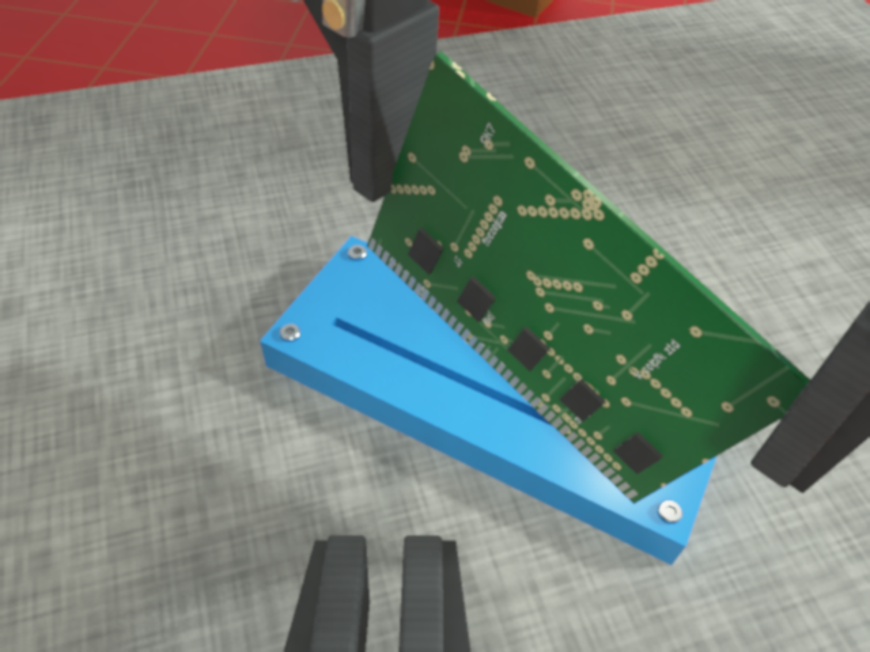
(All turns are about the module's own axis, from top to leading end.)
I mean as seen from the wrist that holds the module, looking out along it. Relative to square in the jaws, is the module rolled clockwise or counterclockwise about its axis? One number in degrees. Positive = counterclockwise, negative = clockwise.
2
